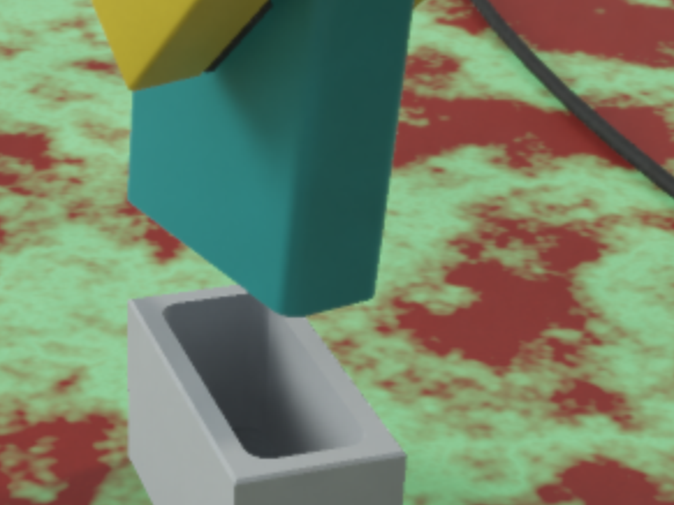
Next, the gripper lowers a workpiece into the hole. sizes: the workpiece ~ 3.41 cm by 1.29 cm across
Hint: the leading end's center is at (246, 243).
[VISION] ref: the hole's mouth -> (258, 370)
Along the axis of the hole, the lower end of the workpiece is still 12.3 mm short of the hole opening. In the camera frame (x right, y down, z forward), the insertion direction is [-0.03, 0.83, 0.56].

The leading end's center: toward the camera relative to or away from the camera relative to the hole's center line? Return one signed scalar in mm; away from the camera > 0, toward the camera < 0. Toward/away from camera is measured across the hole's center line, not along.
+7
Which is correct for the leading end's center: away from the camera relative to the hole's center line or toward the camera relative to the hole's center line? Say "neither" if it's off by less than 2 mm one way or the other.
Away
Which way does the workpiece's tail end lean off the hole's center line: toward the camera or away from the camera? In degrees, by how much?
Away, 1.2°
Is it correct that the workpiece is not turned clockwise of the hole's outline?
Yes
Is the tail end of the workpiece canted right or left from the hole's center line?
Right
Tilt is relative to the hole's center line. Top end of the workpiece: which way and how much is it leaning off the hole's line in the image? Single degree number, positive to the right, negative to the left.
2.8°
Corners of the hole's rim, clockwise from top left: (156, 305), (264, 290), (372, 442), (251, 462)
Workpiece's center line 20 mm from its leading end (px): (261, 74)
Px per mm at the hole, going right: 8.8
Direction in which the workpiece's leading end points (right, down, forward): [-0.08, 0.84, 0.54]
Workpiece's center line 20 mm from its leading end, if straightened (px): (252, 75)
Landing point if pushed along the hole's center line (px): (243, 338)
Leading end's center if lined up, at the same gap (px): (262, 273)
